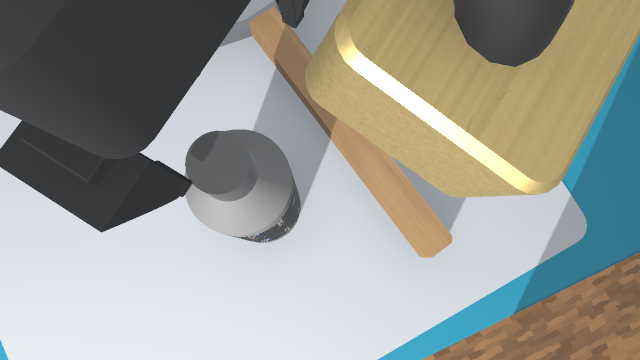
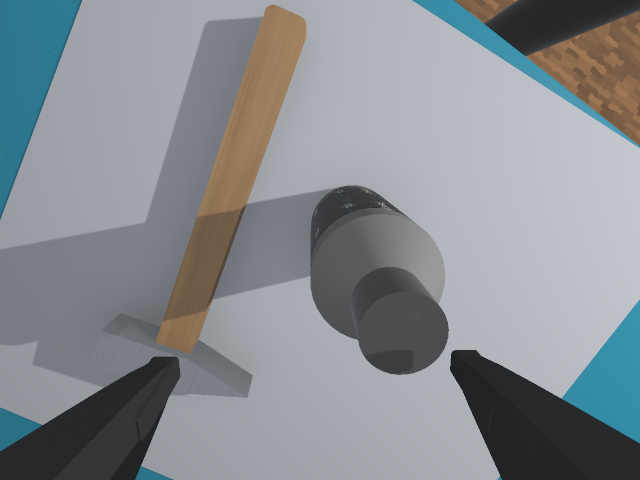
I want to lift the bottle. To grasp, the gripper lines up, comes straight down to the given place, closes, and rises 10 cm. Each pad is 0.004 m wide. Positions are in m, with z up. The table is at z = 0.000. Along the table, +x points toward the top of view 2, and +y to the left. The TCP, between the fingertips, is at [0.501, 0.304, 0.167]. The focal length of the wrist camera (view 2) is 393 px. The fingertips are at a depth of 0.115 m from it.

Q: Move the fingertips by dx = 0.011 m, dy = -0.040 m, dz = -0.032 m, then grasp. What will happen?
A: It's held firmly, and lifts cleanly.
